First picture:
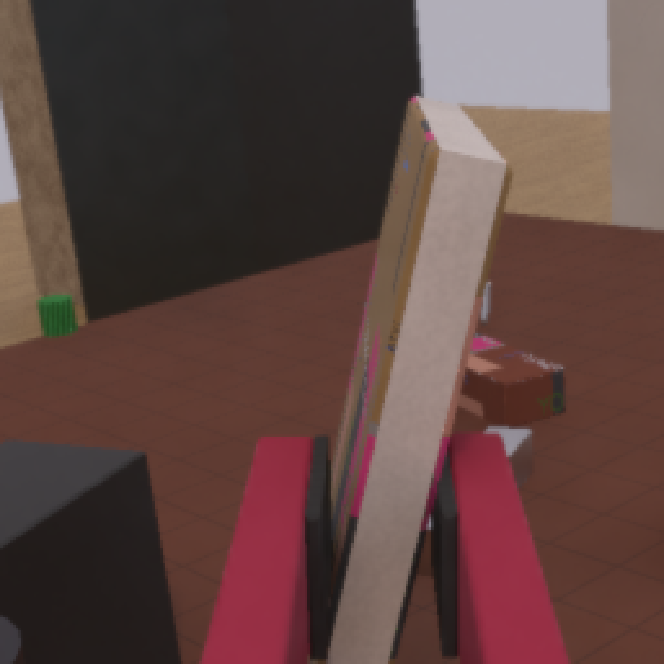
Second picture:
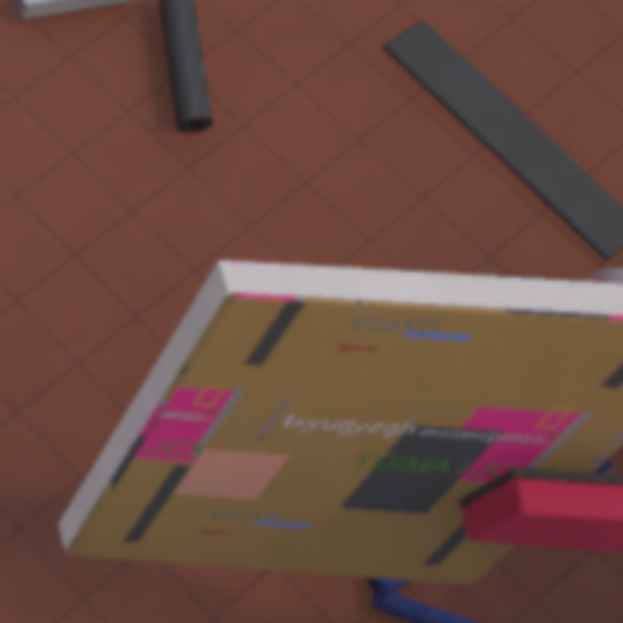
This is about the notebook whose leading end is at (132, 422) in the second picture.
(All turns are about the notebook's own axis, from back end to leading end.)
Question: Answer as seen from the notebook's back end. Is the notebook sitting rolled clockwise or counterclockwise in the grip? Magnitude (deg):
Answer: clockwise, 13 deg
